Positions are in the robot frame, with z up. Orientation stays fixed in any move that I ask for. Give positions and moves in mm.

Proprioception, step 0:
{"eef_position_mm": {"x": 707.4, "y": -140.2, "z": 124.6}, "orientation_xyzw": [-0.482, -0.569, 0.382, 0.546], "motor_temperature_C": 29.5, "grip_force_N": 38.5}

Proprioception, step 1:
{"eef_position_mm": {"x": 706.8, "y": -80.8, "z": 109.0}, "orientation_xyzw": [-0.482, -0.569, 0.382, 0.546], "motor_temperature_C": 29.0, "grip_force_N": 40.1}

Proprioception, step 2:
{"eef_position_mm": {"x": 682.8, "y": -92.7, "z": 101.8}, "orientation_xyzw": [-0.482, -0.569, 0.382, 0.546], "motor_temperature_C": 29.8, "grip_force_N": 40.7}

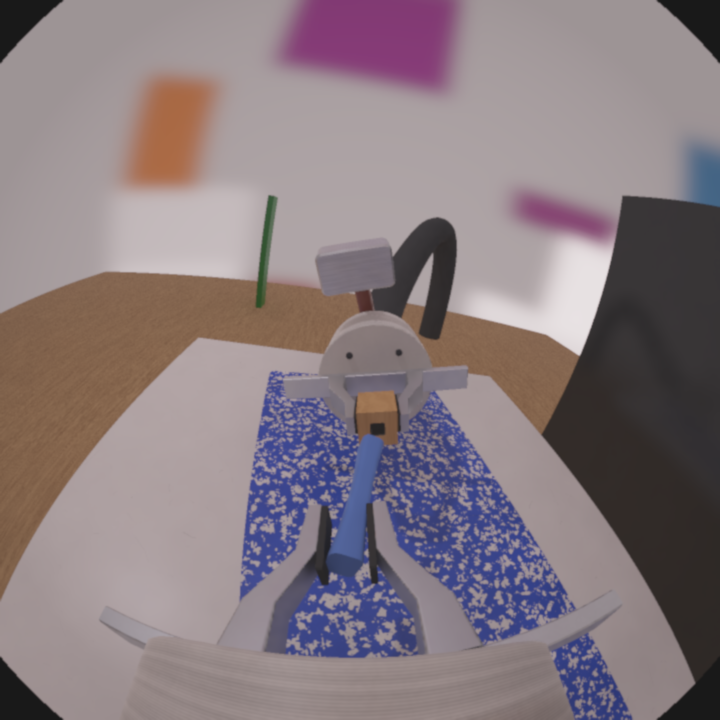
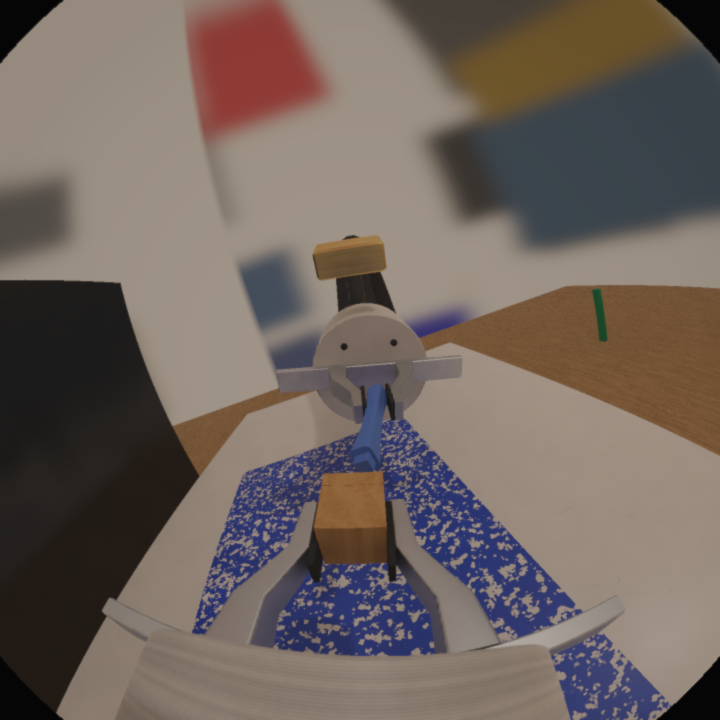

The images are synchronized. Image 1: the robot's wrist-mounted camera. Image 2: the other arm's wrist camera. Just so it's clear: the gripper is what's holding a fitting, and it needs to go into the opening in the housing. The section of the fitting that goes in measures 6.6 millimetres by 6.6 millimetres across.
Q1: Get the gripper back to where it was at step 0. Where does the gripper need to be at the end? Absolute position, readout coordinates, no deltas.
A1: {"x": 707.4, "y": -140.2, "z": 124.6}
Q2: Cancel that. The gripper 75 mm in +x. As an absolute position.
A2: {"x": 757.8, "y": -92.7, "z": 101.8}
